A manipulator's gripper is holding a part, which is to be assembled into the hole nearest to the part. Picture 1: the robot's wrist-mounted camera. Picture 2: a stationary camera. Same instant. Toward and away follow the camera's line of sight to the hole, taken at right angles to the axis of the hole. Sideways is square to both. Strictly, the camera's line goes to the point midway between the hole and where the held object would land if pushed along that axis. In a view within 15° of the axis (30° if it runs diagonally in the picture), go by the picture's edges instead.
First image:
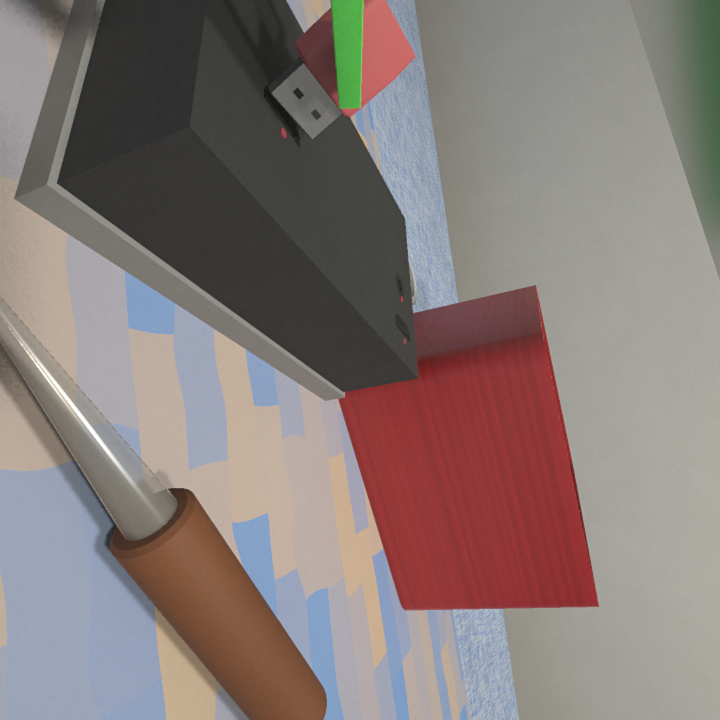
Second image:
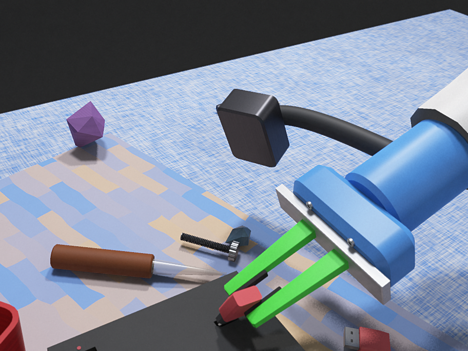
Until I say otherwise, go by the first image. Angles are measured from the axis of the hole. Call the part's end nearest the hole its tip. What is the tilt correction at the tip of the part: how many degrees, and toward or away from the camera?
12° away from the camera

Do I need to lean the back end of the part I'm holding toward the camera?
Yes.

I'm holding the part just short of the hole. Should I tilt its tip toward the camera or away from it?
Away from the camera.

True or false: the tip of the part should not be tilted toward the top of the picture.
False
